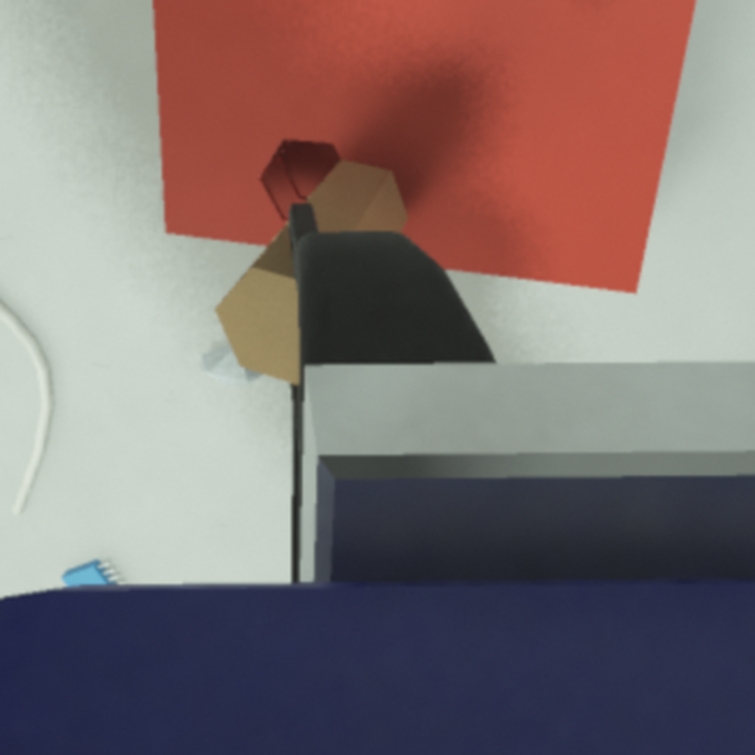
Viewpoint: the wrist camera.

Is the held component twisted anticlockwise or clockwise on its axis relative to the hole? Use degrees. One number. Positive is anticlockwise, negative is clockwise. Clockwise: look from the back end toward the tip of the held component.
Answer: -7
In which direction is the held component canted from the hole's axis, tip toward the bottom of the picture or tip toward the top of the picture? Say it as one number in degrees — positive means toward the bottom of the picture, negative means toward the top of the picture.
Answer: -1
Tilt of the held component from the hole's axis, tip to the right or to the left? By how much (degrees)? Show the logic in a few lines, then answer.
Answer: Tip at (358, 205)
50 mm back along its center line: (297, 298)
If it were straight, that would be at (308, 295)
The difference has a component of 11.2 px to the left
At about 5.16 px/mm, that's 11.2 / 5.16 = 2.2 mm
Its back end leans asin(2.2 / 50) = 3° that way, so its tip points to the right
Answer: Right, 3°
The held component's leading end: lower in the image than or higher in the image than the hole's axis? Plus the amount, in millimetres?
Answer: Lower, 3.3 mm
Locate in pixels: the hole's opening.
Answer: (306, 182)
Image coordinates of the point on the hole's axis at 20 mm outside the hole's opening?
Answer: (284, 210)
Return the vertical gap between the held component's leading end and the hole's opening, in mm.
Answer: 2.8 mm
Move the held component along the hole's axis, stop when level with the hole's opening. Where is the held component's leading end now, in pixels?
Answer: (361, 201)
